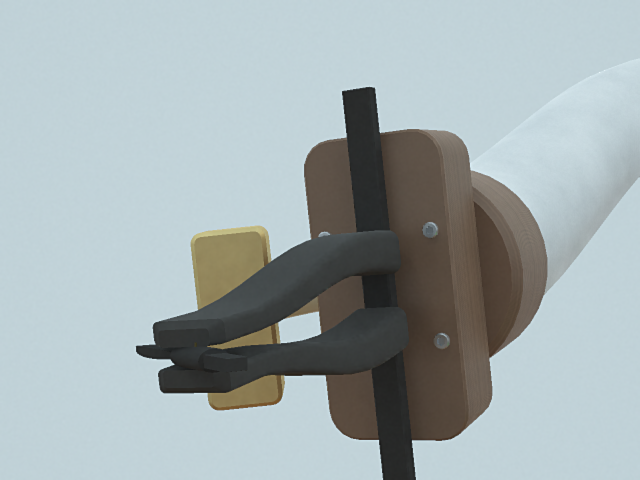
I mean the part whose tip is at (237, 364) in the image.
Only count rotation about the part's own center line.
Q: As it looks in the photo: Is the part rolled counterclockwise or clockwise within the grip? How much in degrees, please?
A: Clockwise, 5°
